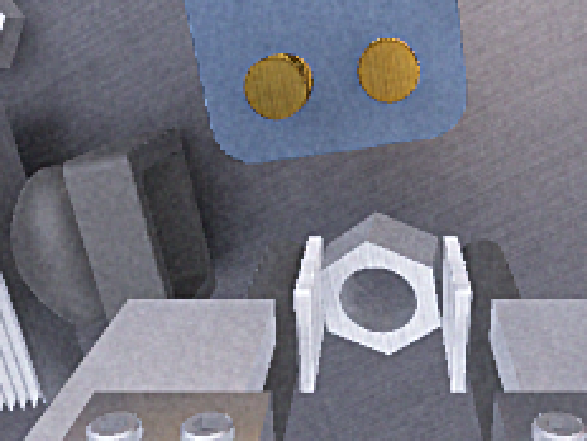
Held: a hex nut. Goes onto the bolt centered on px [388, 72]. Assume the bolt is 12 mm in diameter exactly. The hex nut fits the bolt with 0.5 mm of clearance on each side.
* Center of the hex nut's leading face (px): (387, 268)
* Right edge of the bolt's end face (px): (419, 72)
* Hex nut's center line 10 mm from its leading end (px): (378, 299)

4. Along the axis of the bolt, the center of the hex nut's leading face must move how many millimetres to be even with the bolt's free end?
Unclear from nearly end-on: about 12 to 29 mm. A look from the side would help.
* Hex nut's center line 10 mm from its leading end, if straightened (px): (387, 285)
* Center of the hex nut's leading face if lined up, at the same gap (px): (389, 79)
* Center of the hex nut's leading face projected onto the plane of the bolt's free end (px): (386, 236)

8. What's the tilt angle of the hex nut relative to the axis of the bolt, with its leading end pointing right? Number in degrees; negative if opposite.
9

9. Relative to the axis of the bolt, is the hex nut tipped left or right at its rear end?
Left

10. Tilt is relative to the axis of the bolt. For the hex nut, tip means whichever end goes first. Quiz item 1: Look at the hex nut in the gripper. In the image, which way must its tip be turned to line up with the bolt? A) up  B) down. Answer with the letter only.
B

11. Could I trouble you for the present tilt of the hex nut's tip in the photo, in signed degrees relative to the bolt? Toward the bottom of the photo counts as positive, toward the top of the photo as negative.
-15°

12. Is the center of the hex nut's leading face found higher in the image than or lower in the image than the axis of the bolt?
Lower

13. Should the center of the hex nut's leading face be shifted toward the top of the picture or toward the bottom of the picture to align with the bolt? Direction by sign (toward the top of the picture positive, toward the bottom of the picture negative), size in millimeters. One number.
31.6
